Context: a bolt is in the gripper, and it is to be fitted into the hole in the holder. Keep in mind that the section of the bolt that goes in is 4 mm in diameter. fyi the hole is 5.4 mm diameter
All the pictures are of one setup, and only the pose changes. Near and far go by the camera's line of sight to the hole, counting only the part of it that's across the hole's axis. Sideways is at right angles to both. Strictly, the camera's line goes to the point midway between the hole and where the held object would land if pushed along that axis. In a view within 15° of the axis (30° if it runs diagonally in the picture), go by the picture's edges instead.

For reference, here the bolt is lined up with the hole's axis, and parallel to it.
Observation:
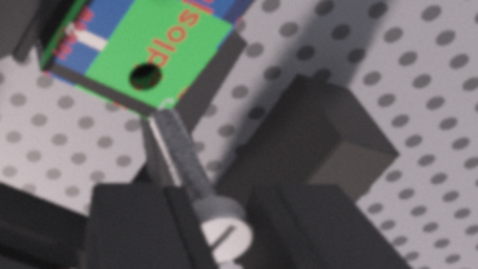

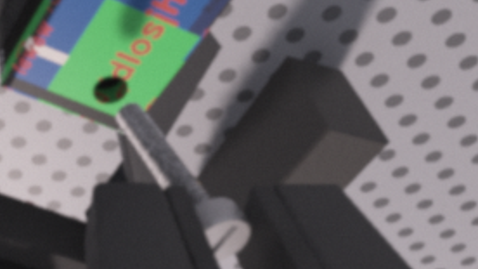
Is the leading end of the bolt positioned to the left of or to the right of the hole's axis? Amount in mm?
Right, 1.5 mm

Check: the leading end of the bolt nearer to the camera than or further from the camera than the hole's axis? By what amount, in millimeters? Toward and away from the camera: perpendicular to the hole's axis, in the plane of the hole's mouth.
Nearer, 0.7 mm

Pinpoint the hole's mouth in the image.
[110, 89]

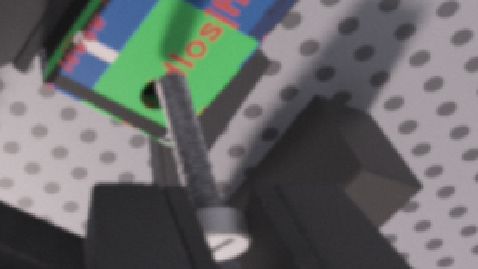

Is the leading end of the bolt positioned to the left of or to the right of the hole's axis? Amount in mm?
Right, 2.3 mm

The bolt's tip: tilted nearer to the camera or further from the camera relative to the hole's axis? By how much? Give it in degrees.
Nearer, 19.0 deg

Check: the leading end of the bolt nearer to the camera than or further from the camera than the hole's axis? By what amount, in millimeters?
Nearer, 3.4 mm

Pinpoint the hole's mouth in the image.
[158, 94]

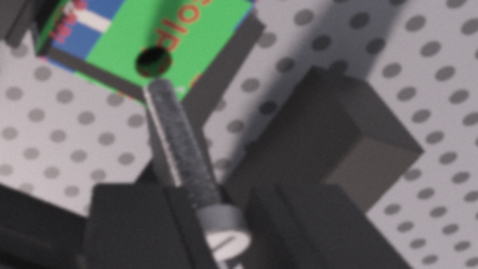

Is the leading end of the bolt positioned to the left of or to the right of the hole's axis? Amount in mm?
Left, 0.8 mm

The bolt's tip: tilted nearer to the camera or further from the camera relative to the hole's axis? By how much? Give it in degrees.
Nearer, 16.8 deg

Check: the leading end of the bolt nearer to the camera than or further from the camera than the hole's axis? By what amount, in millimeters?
Further, 1.4 mm

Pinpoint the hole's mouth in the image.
[153, 62]

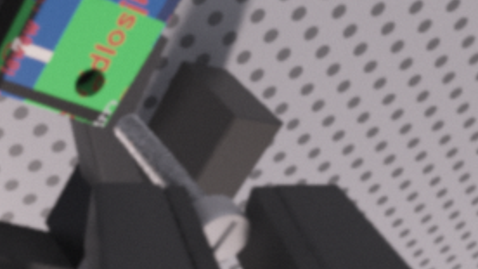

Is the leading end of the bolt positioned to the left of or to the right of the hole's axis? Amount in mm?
Right, 0.1 mm

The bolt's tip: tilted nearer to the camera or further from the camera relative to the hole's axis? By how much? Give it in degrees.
Further, 2.1 deg

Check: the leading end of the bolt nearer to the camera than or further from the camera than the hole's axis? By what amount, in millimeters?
Nearer, 0.1 mm

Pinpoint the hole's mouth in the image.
[89, 82]

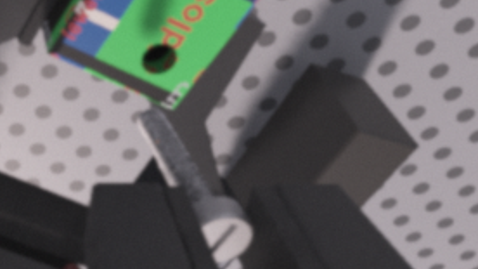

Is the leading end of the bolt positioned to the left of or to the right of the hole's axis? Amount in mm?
Left, 4.7 mm

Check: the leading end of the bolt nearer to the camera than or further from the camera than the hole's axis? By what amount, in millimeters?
Further, 3.4 mm

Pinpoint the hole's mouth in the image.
[159, 59]

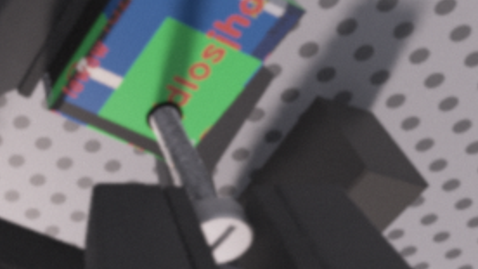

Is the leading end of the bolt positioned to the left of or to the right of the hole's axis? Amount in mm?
Left, 0.1 mm

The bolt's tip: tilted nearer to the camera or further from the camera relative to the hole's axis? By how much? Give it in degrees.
Further, 0.1 deg

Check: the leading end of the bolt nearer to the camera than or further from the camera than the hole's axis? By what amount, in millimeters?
Further, 0.2 mm

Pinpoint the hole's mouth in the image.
[164, 116]

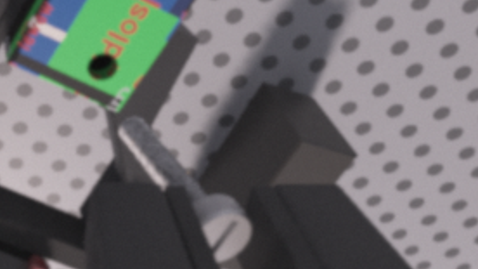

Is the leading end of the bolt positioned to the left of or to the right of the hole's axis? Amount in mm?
Right, 0.5 mm

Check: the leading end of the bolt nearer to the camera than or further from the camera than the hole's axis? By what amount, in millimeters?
Nearer, 1.0 mm

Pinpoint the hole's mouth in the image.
[102, 67]
